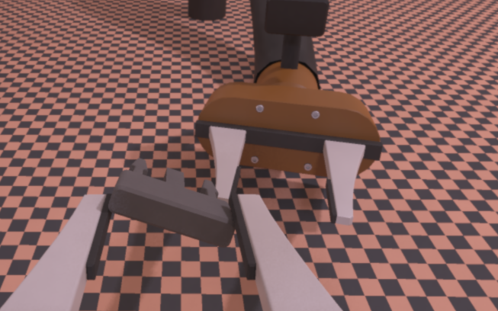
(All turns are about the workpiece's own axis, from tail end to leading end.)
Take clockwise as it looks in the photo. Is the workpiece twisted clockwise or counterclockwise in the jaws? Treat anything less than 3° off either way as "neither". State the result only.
clockwise
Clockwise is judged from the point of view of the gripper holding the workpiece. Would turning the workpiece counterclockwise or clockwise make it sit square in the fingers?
counterclockwise
